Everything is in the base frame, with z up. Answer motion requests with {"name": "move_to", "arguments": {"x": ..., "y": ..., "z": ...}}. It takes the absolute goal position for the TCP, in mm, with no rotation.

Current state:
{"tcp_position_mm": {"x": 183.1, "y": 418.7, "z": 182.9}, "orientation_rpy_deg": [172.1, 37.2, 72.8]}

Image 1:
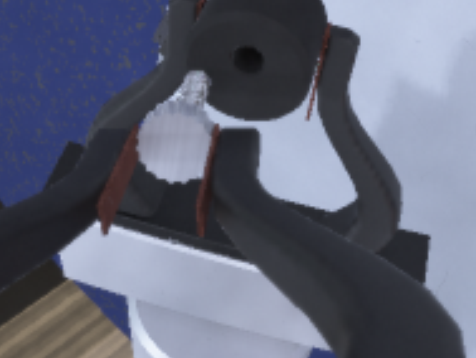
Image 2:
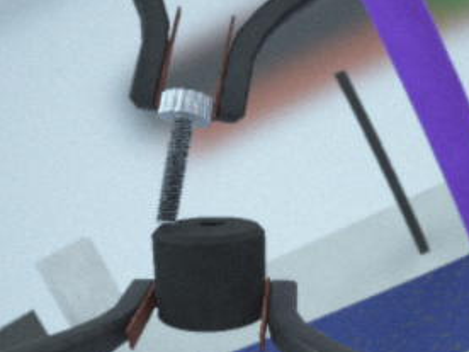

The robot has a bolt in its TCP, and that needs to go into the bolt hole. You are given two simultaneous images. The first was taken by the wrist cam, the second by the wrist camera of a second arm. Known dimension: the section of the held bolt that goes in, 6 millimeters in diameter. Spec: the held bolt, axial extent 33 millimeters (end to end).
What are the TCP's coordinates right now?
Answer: {"x": 183.1, "y": 418.7, "z": 182.9}
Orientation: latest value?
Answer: [172.1, 37.2, 72.8]
